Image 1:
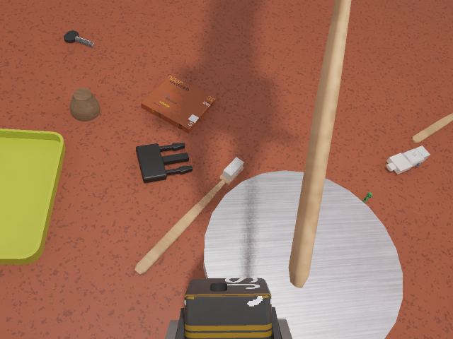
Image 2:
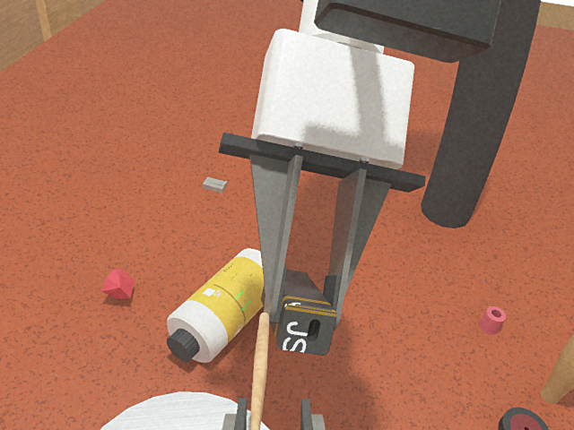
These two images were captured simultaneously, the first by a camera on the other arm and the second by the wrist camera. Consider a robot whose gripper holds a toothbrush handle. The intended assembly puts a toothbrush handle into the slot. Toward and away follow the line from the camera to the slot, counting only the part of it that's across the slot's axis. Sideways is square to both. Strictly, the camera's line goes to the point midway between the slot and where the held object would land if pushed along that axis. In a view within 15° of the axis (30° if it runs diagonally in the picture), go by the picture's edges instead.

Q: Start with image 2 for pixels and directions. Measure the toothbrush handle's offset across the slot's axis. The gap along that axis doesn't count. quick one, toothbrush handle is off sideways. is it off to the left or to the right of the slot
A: to the left

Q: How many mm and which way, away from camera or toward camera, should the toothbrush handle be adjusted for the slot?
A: 15 mm away from the camera.

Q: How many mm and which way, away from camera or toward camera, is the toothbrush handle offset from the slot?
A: 15 mm toward the camera.

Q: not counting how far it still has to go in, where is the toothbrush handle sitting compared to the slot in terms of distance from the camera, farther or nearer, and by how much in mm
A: nearer, 15 mm

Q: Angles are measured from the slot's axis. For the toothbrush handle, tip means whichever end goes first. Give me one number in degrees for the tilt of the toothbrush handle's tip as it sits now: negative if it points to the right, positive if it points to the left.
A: -5°

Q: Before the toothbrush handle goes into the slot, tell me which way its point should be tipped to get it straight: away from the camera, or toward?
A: Toward

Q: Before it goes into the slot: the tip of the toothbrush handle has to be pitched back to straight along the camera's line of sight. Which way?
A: Toward the lens

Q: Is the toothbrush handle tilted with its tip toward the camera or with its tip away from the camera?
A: It's tilted 9° with its tip away from the camera.

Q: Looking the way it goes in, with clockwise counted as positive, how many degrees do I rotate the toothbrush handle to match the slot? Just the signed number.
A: +11
